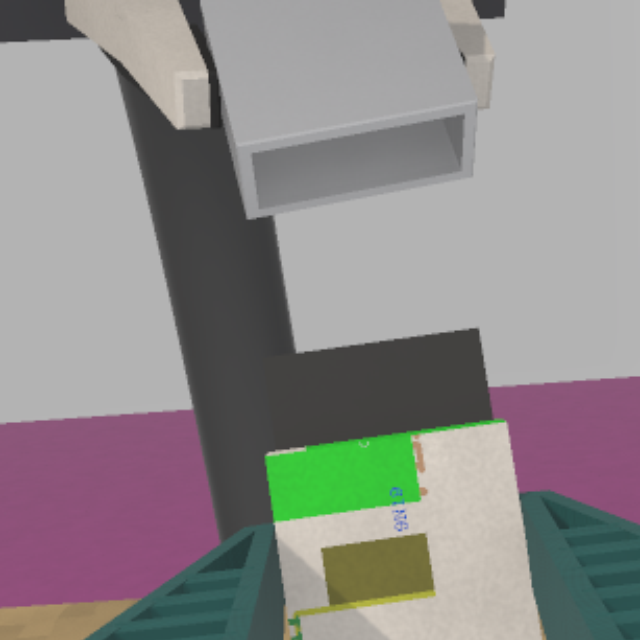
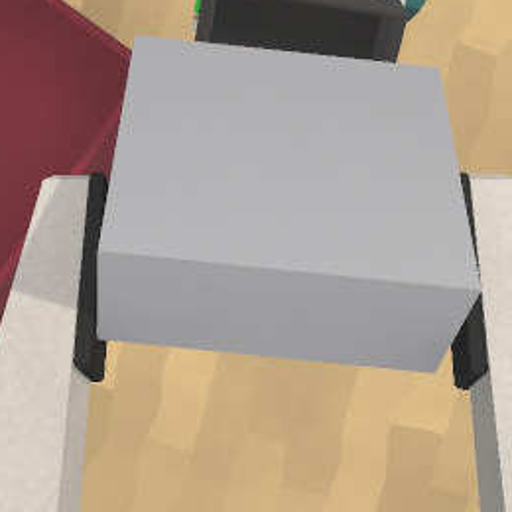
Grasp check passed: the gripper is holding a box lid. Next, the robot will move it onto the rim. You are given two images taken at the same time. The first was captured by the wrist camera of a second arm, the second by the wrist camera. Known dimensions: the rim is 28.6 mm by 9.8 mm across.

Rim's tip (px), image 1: [370, 351]
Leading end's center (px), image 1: [359, 162]
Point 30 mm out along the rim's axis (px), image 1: [338, 139]
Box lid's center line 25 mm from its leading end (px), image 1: [322, 41]
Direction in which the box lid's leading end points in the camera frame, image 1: [0.23, 0.85, -0.48]
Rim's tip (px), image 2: [298, 32]
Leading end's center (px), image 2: [277, 97]
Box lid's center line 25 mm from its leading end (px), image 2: [277, 277]
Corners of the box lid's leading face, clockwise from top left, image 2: [135, 33], [439, 65], [405, 155], [130, 126]
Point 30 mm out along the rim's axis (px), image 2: [301, 105]
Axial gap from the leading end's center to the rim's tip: 26.6 mm
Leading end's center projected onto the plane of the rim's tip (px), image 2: [279, 34]
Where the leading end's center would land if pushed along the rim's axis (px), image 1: [388, 350]
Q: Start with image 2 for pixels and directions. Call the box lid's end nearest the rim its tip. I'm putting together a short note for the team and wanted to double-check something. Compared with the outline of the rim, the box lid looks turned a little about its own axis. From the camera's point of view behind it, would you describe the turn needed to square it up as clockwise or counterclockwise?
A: Clockwise
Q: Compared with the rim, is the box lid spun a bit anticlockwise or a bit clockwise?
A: anticlockwise
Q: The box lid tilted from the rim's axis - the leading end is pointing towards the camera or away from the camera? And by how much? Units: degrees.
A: Towards, 23°
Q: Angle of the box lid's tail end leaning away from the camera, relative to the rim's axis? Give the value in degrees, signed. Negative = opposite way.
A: +23
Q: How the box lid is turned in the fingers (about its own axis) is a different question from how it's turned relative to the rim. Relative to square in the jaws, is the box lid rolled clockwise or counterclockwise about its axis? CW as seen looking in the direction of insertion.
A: Clockwise
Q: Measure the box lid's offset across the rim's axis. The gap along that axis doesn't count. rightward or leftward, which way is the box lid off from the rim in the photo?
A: leftward
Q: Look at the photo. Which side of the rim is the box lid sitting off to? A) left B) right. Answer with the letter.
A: A
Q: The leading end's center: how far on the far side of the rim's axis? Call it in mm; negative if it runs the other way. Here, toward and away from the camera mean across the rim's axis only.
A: +0.3
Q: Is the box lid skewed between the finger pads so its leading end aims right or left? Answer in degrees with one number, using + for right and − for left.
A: 0
